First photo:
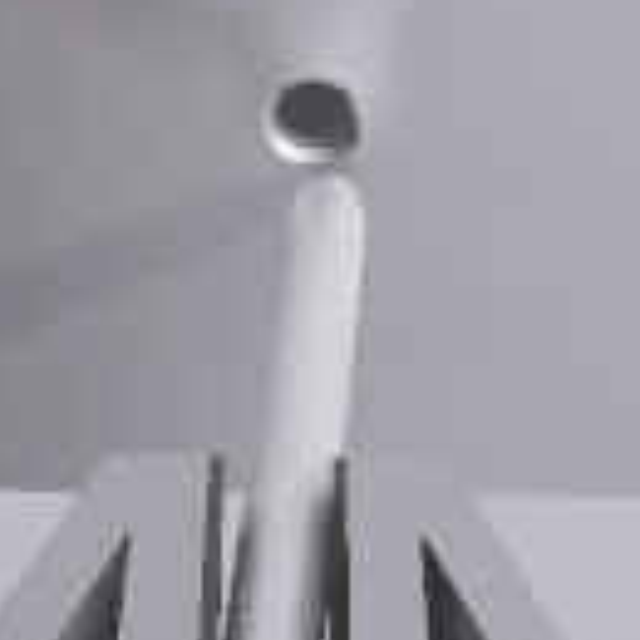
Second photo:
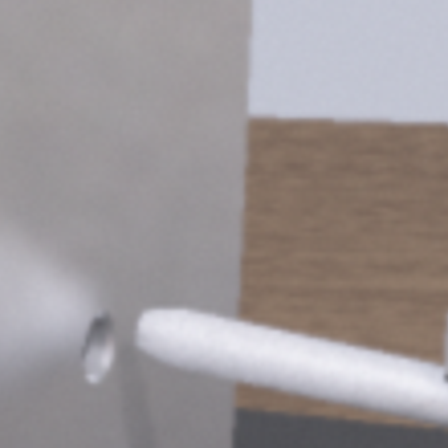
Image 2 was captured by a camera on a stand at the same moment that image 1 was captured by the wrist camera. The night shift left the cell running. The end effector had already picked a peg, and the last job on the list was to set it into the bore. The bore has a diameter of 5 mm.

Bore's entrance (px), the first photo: (313, 121)
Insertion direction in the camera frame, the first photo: [-0.06, -0.52, 0.85]
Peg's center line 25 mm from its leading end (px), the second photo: (425, 392)

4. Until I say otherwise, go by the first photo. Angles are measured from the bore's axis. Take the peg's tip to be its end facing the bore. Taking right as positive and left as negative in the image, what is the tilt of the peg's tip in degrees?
4.2°

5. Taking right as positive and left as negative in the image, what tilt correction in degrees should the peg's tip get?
-4.2°
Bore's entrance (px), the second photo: (99, 346)
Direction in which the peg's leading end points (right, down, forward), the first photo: [0.01, -0.52, 0.86]
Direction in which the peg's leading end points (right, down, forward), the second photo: [-0.86, -0.17, 0.49]
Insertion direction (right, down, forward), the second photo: [-0.86, -0.10, 0.50]
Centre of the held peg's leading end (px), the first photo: (328, 196)
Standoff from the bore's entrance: 2.4 mm
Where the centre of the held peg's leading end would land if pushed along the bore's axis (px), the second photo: (118, 326)
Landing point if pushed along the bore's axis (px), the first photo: (328, 174)

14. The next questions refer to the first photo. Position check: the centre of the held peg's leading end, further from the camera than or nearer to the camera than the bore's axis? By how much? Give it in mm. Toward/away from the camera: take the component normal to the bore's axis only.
Further, 3.9 mm

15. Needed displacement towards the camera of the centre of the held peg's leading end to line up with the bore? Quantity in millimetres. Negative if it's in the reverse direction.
+3.9
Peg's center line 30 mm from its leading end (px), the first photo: (285, 537)
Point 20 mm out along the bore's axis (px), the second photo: (323, 379)
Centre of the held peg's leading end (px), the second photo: (144, 330)
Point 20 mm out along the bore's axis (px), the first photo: (311, 323)

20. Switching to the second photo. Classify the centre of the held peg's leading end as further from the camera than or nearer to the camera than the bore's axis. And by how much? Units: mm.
Further, 3.5 mm
